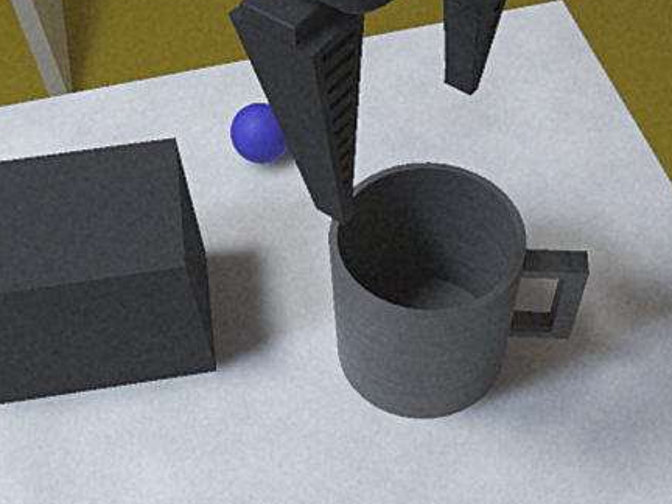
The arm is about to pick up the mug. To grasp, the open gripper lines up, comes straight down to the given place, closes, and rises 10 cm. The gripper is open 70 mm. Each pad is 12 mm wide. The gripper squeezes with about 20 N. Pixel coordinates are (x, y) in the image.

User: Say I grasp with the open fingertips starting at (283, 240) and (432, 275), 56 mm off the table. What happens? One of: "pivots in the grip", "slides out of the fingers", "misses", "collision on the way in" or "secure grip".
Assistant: secure grip
